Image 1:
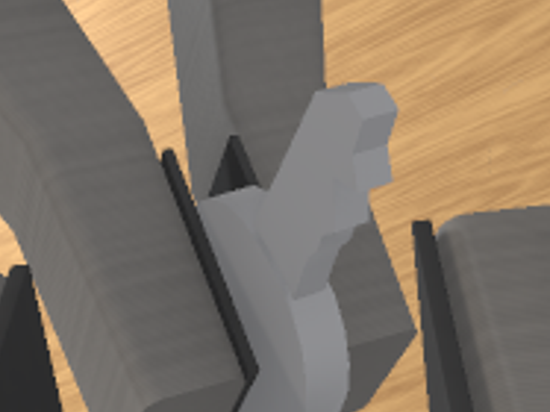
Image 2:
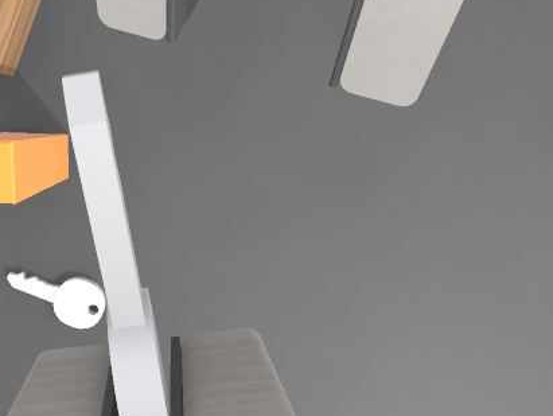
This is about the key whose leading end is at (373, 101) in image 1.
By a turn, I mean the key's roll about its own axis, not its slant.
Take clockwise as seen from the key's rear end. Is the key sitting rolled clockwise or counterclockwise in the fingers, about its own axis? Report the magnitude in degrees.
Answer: 5° clockwise
